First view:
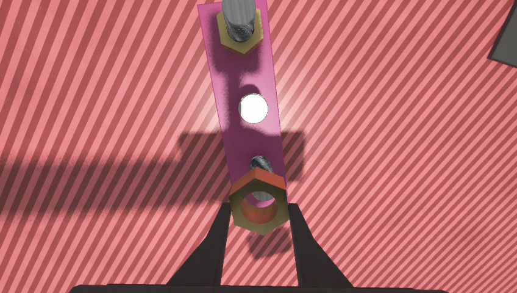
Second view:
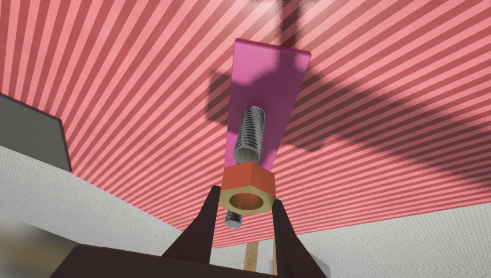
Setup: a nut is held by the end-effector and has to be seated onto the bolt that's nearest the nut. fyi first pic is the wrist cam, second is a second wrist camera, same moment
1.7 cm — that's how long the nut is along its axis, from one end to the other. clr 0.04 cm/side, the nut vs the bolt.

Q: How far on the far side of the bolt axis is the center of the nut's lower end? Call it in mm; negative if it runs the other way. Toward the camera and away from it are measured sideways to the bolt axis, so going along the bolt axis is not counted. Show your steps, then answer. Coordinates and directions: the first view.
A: The first view: leading end at (260, 193), bolt at (265, 189)
The second view: leading end at (247, 178), bolt at (246, 156)
Let g be the gap along the axis, d the offset away from the first view's camera, and s the offset to the right in the first view
s ≈ -3.7 mm
In the first view it looks 1.5 mm out along the axis: 0.47 g + 0.88 d + 0.02 s = 1.5
In the second view it looks 14.0 mm out along the axis: 0.74 g - 0.67 d + 0.03 s = 14.0
Solving: g = 13.9 mm, d = -5.7 mm
=> -5.7

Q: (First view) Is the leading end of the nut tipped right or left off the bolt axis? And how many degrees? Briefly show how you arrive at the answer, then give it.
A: Leading end at (260, 193)
10 mm back along its center line: (259, 201)
If it were straight, that would be at (261, 201)
The difference has a component of 1.7 px left
At about 1.68 px/mm, that's 1.7 / 1.68 = 1.0 mm
Its back end leans asin(1.0 / 10) = 6° that way, so its leading end points right
=> Right, 6°

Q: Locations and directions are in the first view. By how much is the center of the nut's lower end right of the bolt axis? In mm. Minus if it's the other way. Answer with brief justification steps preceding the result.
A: Leading end at (260, 193), bolt at (265, 189)
Gap along the axis ≈ 13.9 mm
Pushed straight on, it lands at (258, 183)
Its miss has a component of 5.1 px left
Scale that way ≈ 1.39 px/mm
Offset = 5.1 / 1.39 = 3.7 mm
=> -3.7

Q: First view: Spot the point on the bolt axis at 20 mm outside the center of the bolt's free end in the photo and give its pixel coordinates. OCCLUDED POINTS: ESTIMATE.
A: (268, 204)

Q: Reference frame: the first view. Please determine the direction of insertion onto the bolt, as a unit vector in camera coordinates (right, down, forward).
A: [-0.07, -0.26, 0.96]

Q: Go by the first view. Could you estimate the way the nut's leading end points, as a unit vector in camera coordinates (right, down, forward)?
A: [0.03, -0.26, 0.97]

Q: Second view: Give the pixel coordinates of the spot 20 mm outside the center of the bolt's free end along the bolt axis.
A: (241, 180)

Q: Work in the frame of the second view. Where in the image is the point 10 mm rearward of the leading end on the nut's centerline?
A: (246, 191)

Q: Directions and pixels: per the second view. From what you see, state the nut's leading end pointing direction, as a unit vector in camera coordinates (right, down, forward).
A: [0.06, -0.68, 0.73]

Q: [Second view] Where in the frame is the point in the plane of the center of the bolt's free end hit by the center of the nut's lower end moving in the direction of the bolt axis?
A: (250, 162)

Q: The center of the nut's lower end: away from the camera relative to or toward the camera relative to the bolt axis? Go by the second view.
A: Away
